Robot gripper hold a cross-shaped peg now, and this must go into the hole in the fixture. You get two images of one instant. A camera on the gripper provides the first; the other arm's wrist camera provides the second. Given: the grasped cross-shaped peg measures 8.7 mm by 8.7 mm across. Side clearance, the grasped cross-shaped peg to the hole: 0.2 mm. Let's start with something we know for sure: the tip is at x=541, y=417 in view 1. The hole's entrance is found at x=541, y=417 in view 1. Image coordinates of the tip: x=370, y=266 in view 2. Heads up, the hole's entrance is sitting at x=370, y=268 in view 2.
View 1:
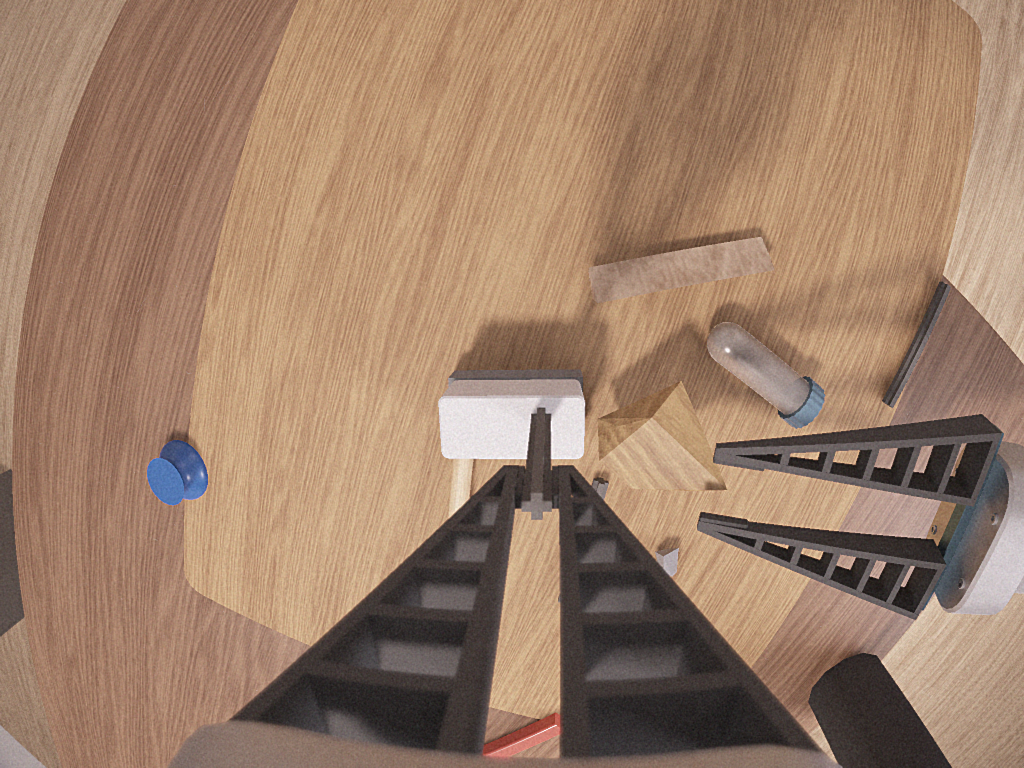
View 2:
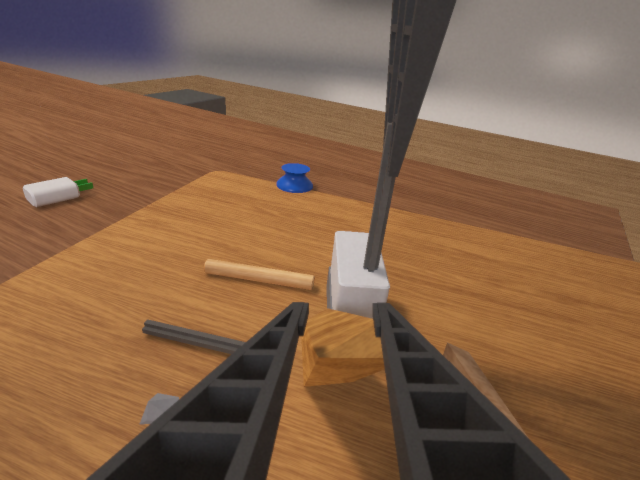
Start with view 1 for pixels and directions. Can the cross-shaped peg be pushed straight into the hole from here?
Yes. It's lined up and straight, so guide it straight in.
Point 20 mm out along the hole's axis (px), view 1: x=540, y=431
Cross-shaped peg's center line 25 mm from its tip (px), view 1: x=540, y=436
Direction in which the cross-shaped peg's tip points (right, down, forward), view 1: [0.07, -0.23, 0.97]
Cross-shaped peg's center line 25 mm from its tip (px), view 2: x=377, y=231
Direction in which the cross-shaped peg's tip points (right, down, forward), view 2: [-0.09, 0.86, 0.49]
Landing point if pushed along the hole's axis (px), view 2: x=370, y=268
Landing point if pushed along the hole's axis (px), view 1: x=541, y=417
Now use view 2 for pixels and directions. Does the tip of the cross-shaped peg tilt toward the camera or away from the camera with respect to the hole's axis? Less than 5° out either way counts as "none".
none
